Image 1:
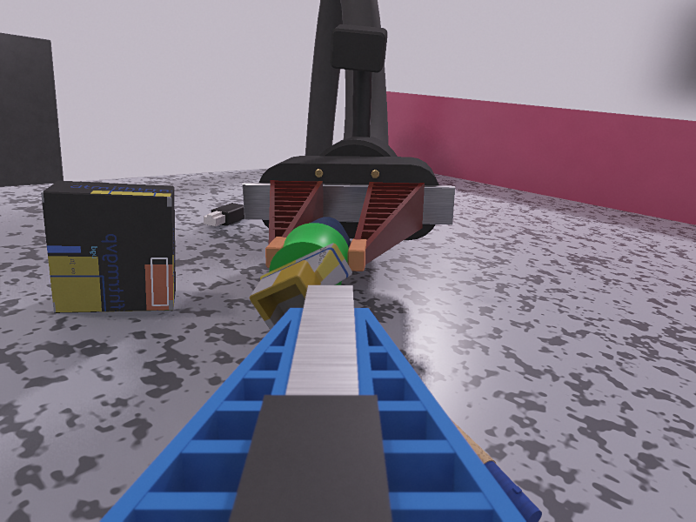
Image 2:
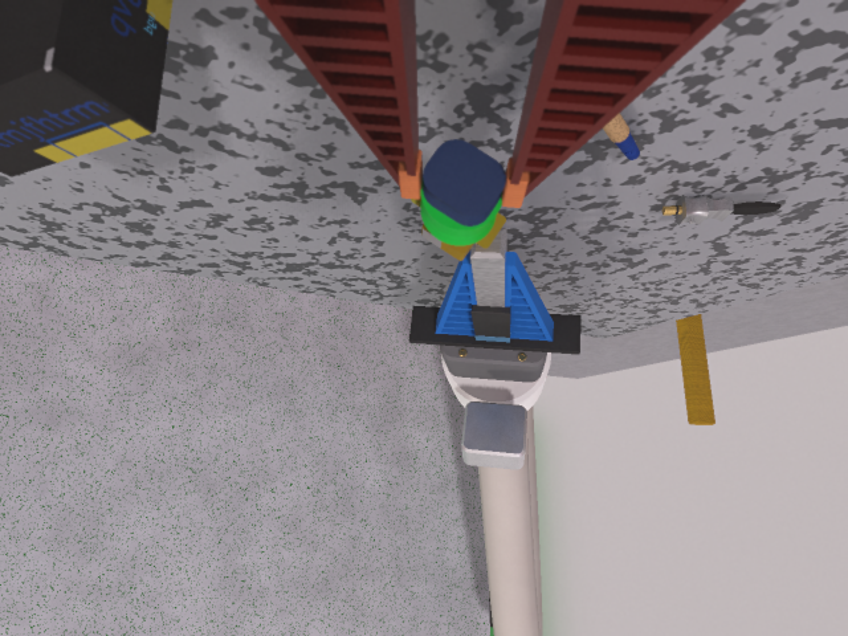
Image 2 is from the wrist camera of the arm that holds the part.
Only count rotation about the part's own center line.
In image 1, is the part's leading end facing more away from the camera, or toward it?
toward
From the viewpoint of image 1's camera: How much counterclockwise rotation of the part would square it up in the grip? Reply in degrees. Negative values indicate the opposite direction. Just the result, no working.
-28
